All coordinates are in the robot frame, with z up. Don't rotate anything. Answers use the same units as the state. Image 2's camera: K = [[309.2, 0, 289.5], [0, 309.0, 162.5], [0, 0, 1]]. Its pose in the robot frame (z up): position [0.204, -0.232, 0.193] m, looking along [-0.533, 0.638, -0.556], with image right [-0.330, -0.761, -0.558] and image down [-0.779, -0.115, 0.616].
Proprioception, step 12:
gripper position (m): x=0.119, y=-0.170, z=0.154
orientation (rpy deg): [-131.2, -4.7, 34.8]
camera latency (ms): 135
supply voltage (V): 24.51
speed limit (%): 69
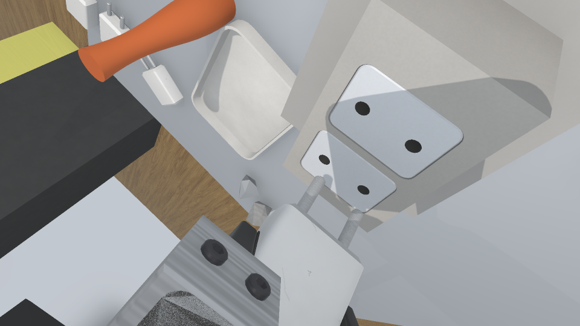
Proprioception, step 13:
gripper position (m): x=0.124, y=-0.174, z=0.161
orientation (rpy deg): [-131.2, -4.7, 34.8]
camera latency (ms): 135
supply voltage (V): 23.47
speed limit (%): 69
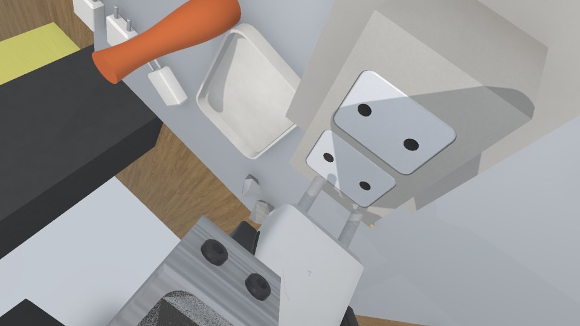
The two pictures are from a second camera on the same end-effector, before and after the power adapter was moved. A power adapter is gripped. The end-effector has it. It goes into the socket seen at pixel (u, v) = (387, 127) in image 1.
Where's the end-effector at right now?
x=0.124, y=-0.174, z=0.161

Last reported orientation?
[-131.2, -4.7, 34.8]

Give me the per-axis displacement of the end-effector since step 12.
x=0.005, y=-0.004, z=0.007

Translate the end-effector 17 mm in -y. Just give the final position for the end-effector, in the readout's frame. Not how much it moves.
x=0.124, y=-0.191, z=0.161
